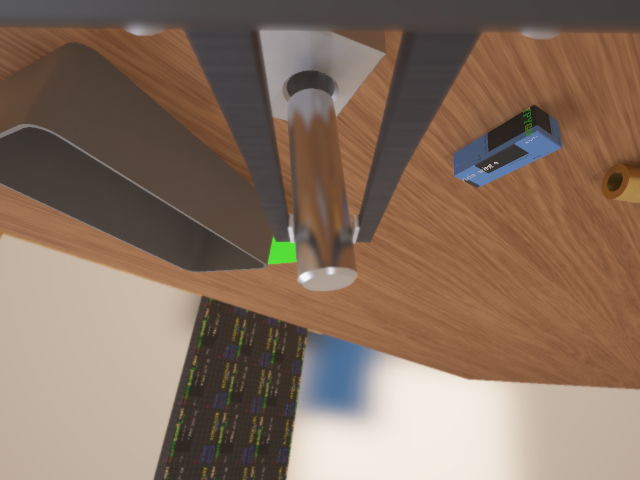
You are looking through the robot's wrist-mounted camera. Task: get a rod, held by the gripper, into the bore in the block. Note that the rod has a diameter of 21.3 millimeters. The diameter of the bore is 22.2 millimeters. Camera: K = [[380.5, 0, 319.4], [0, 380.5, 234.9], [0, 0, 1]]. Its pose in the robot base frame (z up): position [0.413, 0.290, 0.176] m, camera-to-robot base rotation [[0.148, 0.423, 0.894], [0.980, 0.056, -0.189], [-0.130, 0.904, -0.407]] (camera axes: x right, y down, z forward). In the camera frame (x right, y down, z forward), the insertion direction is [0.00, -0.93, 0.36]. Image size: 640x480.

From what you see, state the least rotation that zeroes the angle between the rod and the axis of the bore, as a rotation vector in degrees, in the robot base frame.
[6, 4, -1]

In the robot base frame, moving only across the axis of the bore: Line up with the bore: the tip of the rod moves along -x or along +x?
+x

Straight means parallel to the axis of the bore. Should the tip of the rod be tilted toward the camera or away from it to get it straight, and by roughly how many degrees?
Toward the camera, 5°

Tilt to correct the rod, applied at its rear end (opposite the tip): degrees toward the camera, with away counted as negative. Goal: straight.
-5°

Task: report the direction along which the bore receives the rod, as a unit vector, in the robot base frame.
[-0.08, -0.12, -0.99]

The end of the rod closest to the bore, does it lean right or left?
It leans left.

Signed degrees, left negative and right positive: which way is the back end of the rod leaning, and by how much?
+5°

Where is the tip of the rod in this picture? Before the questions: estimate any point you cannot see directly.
[310, 104]

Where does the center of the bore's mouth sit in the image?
[310, 91]

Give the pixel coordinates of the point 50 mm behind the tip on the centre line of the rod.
[319, 199]

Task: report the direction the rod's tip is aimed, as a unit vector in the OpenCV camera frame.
[-0.09, -0.90, 0.44]

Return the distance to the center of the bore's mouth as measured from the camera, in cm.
18.7 cm

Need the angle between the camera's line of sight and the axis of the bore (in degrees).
49°

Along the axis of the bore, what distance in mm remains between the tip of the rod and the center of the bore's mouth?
8.1 mm

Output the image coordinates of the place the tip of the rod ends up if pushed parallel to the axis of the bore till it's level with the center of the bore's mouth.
[310, 90]
